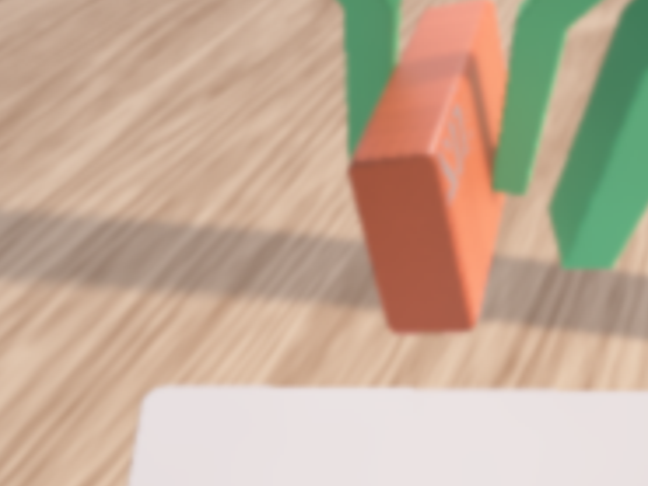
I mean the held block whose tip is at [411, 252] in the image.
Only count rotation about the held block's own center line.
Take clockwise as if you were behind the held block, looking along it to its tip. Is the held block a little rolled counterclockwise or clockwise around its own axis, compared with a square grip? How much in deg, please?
Clockwise, 16 deg
